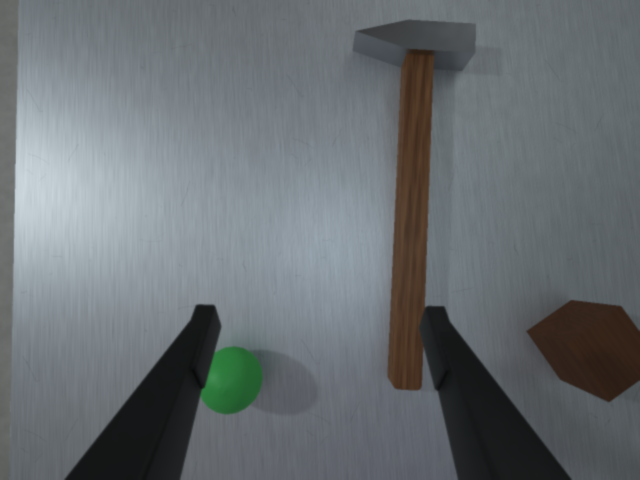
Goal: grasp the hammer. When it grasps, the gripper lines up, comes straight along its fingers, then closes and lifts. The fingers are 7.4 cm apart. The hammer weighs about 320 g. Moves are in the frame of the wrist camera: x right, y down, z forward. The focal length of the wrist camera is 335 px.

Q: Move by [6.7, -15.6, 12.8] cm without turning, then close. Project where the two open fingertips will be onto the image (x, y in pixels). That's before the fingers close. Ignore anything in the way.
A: [360, 67] and [459, 68]

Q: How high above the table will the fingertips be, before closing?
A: 1.3 cm

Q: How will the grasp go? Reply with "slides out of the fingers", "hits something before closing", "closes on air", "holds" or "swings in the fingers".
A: holds

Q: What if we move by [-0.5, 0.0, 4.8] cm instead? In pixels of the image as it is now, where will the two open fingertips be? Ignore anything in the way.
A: [238, 294] and [383, 295]

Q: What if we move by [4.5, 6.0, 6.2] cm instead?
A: [335, 399] and [469, 399]

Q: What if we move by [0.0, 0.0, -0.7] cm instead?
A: [213, 319] and [427, 321]

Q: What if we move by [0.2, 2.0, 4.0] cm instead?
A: [248, 337] and [400, 338]

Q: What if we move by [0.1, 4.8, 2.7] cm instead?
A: [240, 408] and [405, 410]

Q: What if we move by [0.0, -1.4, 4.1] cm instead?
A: [244, 268] and [396, 269]

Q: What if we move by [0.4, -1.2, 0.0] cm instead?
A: [231, 283] and [433, 284]

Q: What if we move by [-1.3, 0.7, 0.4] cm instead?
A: [188, 331] and [384, 332]
